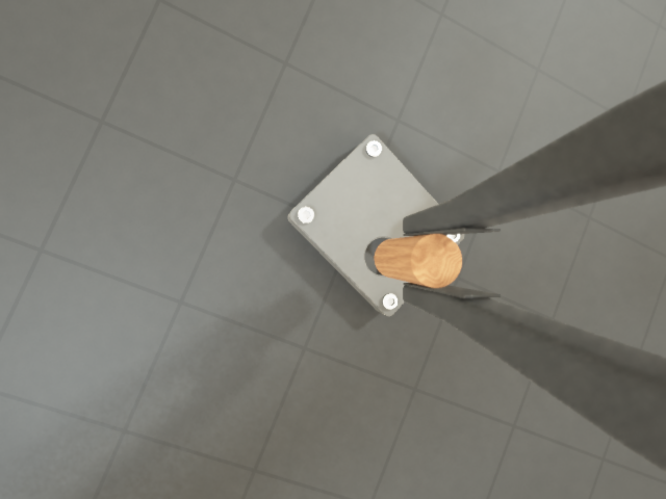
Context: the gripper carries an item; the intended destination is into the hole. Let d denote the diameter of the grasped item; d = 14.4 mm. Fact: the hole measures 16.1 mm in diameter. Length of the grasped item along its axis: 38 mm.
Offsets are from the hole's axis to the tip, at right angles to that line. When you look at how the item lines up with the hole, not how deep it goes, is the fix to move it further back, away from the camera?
Yes
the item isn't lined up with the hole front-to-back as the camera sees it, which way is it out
forward, toward the camera
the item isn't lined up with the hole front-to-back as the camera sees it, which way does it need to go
back, away from the camera
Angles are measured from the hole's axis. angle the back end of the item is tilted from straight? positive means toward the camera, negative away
+2°
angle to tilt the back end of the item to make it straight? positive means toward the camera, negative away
-2°
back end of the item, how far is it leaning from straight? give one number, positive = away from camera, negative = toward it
-2°
